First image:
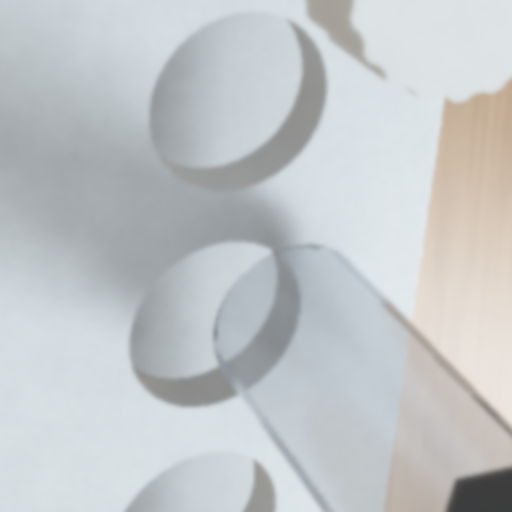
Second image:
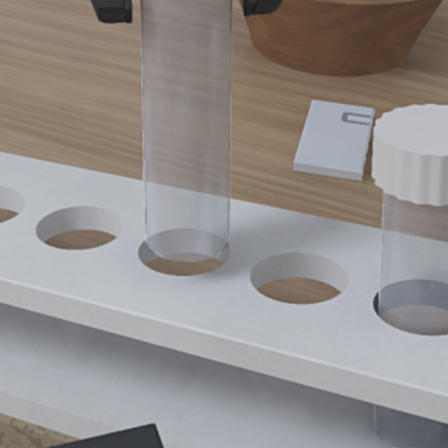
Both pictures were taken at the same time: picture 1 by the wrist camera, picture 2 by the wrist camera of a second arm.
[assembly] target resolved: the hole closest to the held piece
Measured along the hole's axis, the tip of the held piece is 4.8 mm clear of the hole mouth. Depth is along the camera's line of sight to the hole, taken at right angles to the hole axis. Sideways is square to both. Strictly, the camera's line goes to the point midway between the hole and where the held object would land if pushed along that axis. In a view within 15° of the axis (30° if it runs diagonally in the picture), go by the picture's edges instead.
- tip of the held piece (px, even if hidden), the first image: (287, 315)
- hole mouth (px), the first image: (217, 325)
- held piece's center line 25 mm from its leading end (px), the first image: (419, 472)
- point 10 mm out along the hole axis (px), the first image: (263, 382)
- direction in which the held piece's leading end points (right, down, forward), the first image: [-0.50, -0.30, 0.81]
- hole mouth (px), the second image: (184, 251)
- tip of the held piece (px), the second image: (187, 243)
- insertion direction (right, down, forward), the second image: [0.07, 0.91, 0.42]
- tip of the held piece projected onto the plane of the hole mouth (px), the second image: (188, 266)
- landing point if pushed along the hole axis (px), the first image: (265, 290)
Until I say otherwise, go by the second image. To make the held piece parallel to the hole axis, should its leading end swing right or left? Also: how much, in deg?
right, 1.4°
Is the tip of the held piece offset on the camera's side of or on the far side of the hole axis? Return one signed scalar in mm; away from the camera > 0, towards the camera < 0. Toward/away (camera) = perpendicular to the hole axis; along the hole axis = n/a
-5.2
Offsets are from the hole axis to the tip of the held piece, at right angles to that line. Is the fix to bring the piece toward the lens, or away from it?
Away from the lens, 5.2 mm.
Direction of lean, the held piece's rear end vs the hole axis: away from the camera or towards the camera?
away
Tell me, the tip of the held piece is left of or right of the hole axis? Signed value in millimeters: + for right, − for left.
+0.6
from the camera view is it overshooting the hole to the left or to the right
to the right
